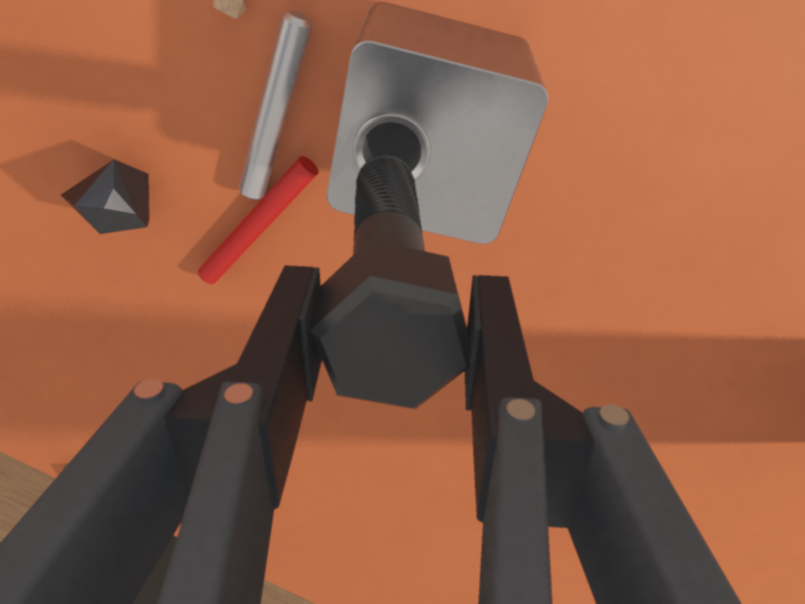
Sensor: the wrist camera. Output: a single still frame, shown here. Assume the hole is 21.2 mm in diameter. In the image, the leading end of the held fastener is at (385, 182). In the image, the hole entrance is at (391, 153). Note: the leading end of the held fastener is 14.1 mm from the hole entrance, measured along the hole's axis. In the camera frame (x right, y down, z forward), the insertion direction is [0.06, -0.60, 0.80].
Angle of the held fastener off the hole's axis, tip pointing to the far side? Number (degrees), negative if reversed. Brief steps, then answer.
If it were straight, the held fastener would be seen about 26° from end-on
It's seen about 21° from end-on
Its tail end leans 26 - 21 = 5° to the near side, so its tip points to the far side
Final answer: 5

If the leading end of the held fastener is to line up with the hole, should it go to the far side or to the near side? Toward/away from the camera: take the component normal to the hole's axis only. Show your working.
Tip at (385, 182), hole at (391, 153)
Gap along the axis ≈ 14.1 mm
Pushed straight in, it lands at (388, 164)
Its miss has a component of 11.3 px to the far side
Scale that way ≈ 2.63 px/mm
Offset = 11.3 / 2.63 = 4.3 mm
Final answer: near side

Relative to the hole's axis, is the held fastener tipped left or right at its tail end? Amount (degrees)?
right, 5°
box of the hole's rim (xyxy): [361, 124, 421, 180]
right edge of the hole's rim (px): (420, 158)
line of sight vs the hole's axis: 24°
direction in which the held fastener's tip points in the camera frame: [-0.04, -0.53, 0.85]
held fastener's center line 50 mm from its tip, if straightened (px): (370, 263)
